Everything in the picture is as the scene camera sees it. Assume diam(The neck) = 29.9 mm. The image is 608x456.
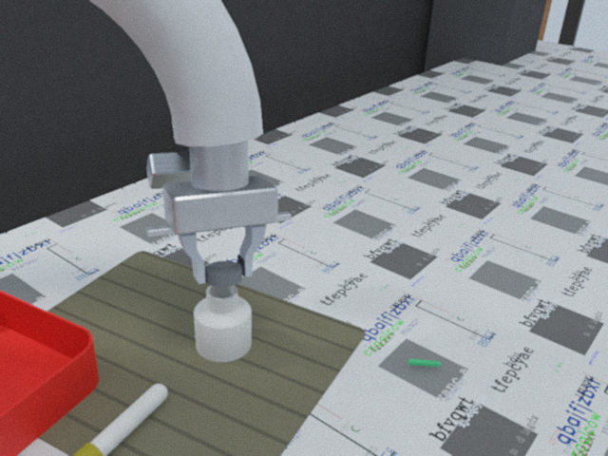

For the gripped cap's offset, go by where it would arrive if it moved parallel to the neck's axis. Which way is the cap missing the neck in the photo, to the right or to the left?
It's missing it to the right.
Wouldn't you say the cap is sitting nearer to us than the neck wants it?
Yes
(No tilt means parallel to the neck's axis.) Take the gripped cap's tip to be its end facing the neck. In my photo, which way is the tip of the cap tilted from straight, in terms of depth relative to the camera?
Toward the camera
